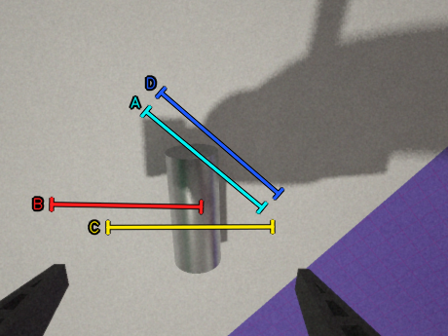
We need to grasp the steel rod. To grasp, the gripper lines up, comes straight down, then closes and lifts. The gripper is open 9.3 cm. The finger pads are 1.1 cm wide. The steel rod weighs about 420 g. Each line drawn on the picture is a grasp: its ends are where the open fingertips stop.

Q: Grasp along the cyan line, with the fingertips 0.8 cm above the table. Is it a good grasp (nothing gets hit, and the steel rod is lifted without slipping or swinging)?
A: No.
